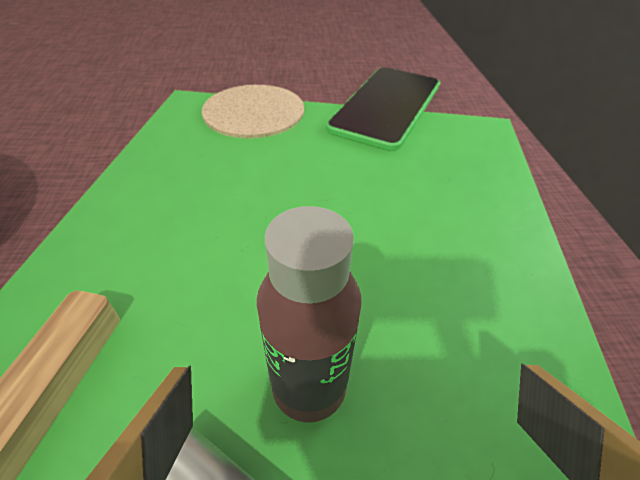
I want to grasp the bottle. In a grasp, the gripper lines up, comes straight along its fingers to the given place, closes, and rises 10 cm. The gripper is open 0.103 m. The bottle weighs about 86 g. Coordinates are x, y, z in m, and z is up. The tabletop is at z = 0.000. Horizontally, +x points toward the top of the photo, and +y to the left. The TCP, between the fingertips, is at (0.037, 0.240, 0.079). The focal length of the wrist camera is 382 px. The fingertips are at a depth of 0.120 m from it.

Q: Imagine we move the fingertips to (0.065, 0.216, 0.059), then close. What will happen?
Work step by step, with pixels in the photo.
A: Open fingertips: (281, 344) and (534, 343)
Their height above the table: 0.059 m
Way in: a finger hits the bottle at (276, 336).
Answer: A finger hits the bottle on the way in.
